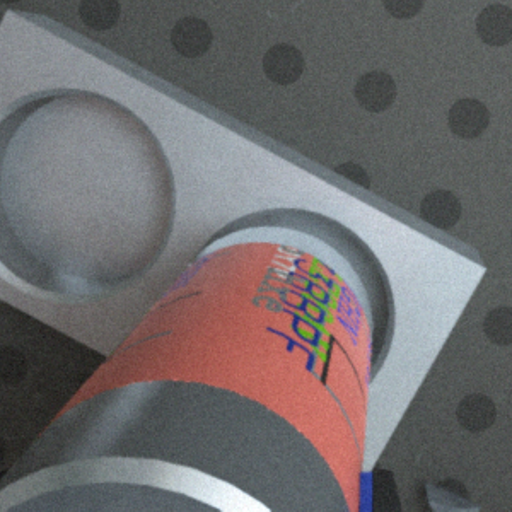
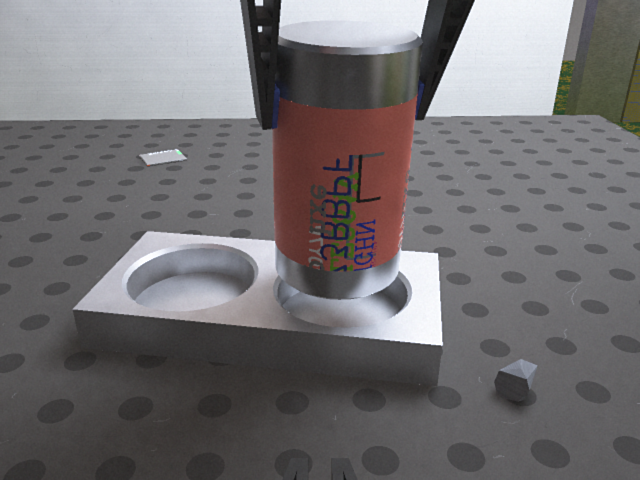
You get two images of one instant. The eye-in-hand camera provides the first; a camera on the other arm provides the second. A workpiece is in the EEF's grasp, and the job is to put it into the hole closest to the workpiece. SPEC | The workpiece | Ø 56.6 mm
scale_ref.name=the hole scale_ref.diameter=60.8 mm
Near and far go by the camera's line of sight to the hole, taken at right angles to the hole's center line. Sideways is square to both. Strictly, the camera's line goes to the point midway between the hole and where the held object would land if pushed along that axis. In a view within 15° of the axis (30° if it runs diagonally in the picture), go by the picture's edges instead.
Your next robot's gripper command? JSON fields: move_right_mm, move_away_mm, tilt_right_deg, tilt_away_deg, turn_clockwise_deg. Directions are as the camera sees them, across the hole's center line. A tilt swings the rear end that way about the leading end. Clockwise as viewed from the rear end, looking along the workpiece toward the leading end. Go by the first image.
{"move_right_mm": 2.9, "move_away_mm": 0.8, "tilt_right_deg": -1, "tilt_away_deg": -3, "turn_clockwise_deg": 0}
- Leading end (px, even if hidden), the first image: [272, 322]
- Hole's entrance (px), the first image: [286, 315]
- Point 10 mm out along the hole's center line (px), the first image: [280, 328]
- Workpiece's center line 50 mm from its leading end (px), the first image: [228, 427]
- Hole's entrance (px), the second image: [342, 286]
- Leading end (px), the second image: [336, 266]
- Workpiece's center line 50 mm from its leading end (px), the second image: [341, 165]
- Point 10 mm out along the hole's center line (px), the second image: [342, 268]
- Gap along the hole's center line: 10.4 mm
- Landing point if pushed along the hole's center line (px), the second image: [336, 285]
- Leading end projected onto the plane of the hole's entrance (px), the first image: [278, 308]
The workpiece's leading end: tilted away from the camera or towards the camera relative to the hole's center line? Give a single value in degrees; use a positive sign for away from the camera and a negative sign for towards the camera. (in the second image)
3
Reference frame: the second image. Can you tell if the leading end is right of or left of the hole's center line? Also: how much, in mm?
Left, 2.8 mm
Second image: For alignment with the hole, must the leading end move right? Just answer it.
Yes
